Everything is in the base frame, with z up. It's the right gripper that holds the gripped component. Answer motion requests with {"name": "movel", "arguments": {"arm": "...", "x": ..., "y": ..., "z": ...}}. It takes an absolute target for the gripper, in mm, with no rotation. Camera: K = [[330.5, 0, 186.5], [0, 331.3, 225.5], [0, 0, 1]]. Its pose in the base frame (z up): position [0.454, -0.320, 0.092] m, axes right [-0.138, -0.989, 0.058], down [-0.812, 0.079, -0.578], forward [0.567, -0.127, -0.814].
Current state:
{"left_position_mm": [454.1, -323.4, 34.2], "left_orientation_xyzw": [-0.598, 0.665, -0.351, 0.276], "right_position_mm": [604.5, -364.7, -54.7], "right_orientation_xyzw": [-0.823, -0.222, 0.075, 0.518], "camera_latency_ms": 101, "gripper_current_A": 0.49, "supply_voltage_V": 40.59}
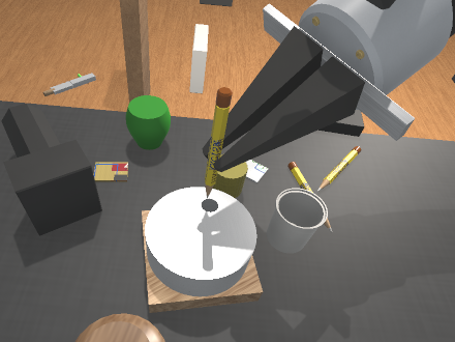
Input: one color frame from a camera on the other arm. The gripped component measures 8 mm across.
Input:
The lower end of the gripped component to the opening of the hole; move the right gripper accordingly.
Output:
{"name": "movel", "arguments": {"arm": "right", "x": 604.8, "y": -367.7, "z": -63.9}}
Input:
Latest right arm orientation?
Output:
[-0.823, -0.222, 0.075, 0.518]
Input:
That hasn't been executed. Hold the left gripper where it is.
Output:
{"name": "movel", "arguments": {"arm": "left", "x": 454.1, "y": -323.4, "z": 34.2}}
